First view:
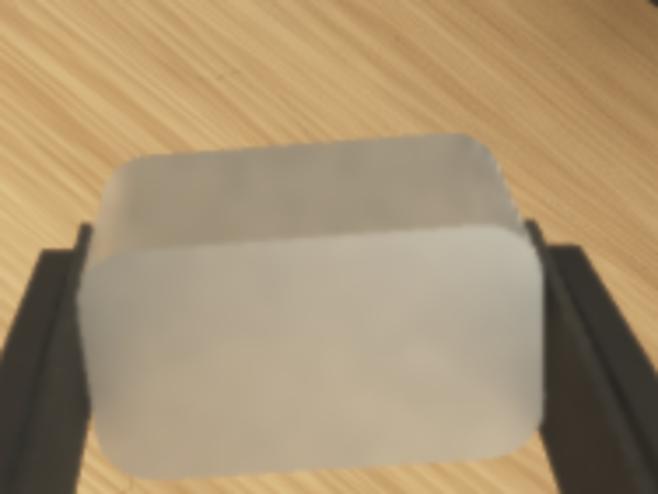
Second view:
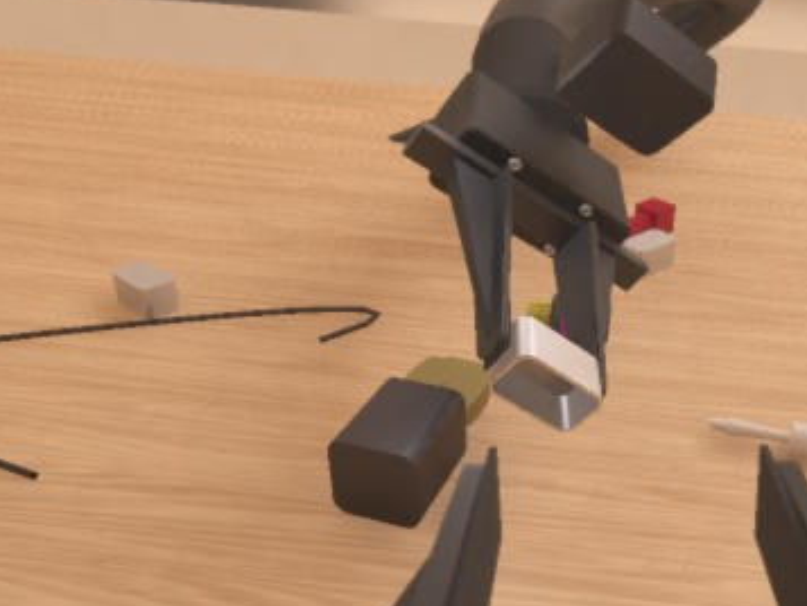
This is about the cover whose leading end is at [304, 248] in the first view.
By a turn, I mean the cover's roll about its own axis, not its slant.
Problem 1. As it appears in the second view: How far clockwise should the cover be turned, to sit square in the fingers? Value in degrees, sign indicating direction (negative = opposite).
-4.1
